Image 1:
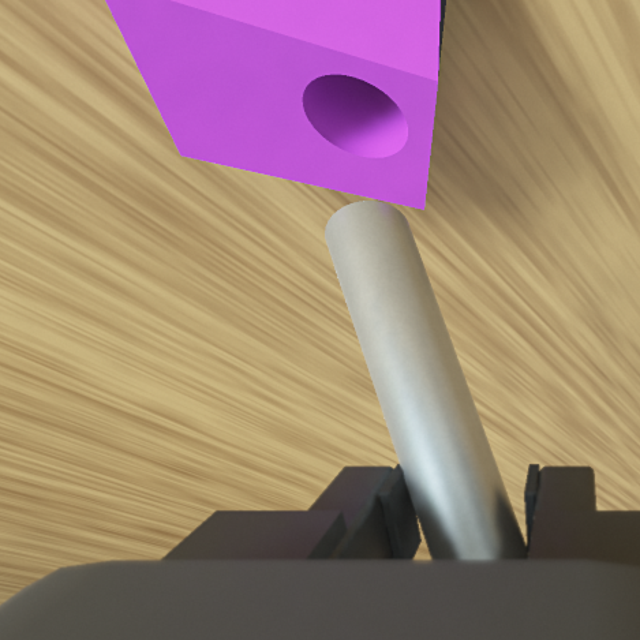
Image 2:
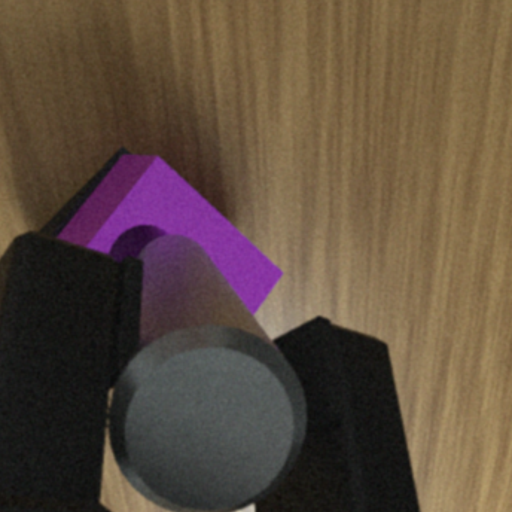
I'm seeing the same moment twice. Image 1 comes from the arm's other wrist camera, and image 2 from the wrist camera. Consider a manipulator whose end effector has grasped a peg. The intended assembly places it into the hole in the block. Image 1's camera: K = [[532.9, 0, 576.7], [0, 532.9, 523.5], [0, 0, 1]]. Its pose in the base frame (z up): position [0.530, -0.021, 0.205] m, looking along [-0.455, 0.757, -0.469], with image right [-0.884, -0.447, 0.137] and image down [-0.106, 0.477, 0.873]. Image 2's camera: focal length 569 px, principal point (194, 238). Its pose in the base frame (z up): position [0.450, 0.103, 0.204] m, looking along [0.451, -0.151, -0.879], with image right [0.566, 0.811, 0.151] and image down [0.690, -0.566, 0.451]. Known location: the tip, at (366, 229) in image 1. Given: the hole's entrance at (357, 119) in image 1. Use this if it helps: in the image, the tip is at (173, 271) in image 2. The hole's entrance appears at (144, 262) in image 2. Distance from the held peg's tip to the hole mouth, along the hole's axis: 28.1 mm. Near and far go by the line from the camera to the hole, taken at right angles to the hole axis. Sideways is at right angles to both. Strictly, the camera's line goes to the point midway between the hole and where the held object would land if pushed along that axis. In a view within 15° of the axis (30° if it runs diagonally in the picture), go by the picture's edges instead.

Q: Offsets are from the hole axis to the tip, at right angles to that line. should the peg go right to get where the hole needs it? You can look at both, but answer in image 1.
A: no
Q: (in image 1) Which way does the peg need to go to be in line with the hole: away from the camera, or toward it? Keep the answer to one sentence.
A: It needs to go toward the camera.
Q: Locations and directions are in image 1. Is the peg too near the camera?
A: No
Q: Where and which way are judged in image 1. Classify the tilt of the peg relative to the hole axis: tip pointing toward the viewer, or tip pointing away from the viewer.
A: Away
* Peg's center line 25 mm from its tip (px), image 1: (396, 313)
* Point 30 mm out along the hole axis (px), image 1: (352, 230)
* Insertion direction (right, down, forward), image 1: [0.00, -1.00, 0.10]
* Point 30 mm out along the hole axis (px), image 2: (182, 282)
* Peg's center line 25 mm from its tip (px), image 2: (177, 288)
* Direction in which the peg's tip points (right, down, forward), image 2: [-0.07, -0.10, 0.99]
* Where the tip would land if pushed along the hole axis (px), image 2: (138, 254)
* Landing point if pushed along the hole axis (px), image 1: (371, 126)
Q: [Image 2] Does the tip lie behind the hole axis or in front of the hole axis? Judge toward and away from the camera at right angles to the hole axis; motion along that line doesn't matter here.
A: In front
